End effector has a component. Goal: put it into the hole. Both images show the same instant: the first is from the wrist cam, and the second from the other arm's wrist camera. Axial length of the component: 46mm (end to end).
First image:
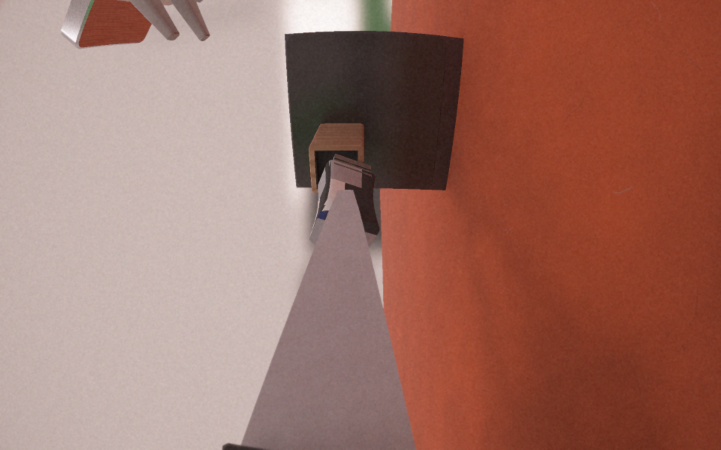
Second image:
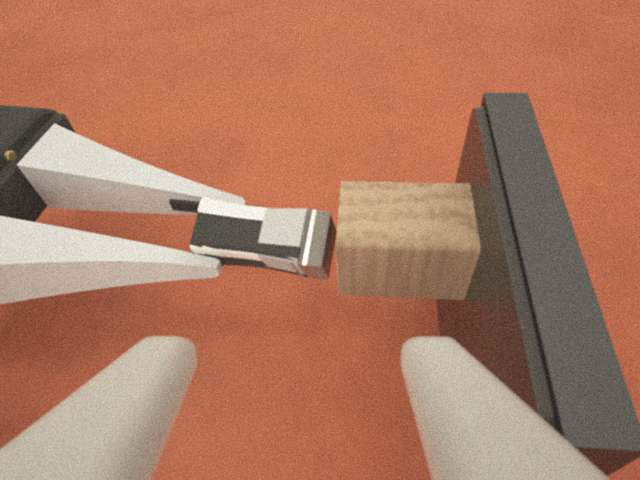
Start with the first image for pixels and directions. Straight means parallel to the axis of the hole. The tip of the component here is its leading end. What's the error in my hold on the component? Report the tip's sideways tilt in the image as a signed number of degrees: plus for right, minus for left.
-3°

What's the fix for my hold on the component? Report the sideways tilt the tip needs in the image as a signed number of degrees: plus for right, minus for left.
3°

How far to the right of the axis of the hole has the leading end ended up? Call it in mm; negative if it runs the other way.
5.5

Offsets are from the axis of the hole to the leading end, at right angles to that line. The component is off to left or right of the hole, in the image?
Right

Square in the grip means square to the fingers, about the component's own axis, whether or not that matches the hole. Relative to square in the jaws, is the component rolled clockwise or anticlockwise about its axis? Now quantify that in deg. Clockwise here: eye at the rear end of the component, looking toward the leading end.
Clockwise, 22°

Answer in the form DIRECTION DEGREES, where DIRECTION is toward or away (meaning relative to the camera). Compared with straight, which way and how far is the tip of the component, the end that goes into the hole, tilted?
toward 7

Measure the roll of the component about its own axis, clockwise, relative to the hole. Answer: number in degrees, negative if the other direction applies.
22

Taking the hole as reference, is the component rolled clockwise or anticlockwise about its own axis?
Clockwise
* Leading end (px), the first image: (346, 173)
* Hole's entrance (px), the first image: (336, 170)
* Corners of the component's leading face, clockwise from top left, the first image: (335, 153), (369, 165), (356, 192), (324, 181)
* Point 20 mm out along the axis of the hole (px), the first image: (333, 187)
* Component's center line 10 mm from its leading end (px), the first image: (346, 184)
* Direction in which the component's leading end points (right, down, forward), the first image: [0.00, -0.68, 0.74]
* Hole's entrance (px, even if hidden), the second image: (339, 238)
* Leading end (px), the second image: (329, 247)
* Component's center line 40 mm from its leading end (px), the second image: (224, 234)
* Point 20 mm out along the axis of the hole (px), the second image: (282, 236)
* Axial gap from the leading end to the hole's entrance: 3.6 mm
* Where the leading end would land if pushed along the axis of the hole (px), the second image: (339, 247)
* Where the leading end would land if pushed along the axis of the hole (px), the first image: (346, 170)

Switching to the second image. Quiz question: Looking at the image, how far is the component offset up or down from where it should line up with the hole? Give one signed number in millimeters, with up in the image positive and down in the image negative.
-3.2 mm

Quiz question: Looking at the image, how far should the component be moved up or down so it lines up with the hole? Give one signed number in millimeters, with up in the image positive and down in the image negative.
+3.2 mm
